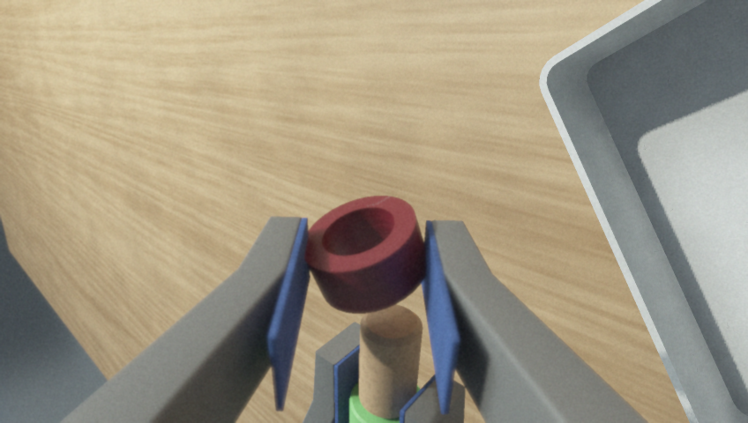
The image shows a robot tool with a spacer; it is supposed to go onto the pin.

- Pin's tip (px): [391, 320]
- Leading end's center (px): [374, 271]
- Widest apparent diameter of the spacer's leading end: 112 px
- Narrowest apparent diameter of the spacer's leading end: 72 px
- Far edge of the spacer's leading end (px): [374, 237]
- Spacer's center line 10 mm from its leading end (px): [361, 238]
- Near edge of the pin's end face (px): [391, 338]
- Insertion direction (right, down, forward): [-0.03, 0.89, 0.46]
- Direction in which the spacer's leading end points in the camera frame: [0.29, 0.79, 0.53]
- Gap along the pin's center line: 1.42 cm
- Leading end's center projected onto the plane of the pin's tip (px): [372, 319]
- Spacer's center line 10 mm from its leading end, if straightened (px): [375, 234]
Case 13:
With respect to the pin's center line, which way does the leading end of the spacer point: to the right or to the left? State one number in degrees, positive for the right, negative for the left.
18
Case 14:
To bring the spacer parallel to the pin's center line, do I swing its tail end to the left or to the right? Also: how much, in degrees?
18° right
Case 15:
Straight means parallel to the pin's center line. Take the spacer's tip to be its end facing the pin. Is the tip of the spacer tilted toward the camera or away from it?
away
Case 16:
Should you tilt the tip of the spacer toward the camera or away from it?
toward
